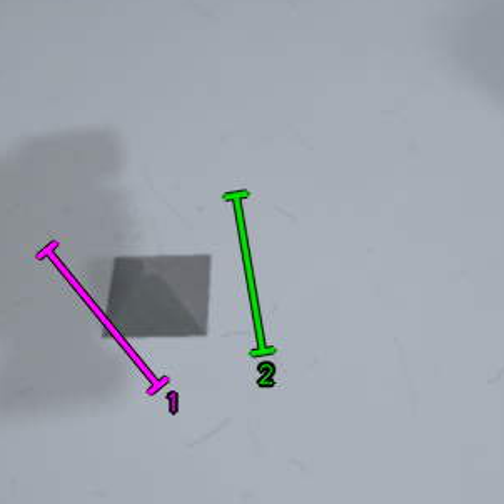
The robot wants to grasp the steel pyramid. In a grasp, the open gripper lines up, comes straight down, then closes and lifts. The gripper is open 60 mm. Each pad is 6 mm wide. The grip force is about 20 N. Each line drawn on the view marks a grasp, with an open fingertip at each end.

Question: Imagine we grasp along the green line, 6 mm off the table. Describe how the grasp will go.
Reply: The fingers miss it, and close on air.
